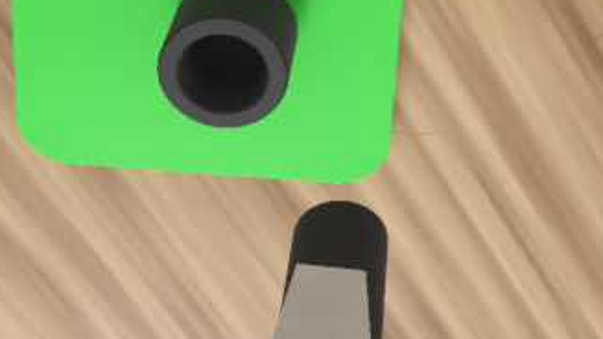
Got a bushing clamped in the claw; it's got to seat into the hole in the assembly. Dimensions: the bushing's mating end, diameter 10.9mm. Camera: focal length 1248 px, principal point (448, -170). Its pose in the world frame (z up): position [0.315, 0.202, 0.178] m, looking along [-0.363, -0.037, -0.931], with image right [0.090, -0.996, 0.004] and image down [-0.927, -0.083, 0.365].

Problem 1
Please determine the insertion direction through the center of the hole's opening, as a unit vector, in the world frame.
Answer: [0.00, 0.00, -1.00]
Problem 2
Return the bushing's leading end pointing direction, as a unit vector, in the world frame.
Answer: [0.00, 0.00, -1.00]
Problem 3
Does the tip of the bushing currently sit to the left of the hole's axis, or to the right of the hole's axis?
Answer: right
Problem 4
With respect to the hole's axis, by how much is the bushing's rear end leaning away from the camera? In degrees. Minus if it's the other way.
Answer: 0
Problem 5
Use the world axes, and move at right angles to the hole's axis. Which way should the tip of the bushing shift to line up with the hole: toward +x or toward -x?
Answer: +x
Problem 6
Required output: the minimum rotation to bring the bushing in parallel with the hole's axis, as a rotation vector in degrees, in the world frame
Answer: [0, 0, 0]
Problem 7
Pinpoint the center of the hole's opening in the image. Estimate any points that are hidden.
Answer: (222, 74)
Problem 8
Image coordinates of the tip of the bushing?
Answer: (340, 239)
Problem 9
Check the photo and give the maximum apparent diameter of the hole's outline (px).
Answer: 90 px
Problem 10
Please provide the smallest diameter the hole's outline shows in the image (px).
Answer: 76 px
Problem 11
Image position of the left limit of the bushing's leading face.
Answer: (293, 231)
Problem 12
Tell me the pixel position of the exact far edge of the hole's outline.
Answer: (215, 111)
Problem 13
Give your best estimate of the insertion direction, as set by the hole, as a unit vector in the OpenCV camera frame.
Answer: [0.00, -0.36, 0.93]
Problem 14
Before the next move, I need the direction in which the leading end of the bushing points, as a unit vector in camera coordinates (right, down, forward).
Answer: [0.00, -0.36, 0.93]
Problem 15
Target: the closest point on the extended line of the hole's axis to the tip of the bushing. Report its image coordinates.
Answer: (179, 218)
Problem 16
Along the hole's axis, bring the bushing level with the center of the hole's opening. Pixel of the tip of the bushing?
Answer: (357, 92)
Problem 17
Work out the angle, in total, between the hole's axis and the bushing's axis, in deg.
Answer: 0°
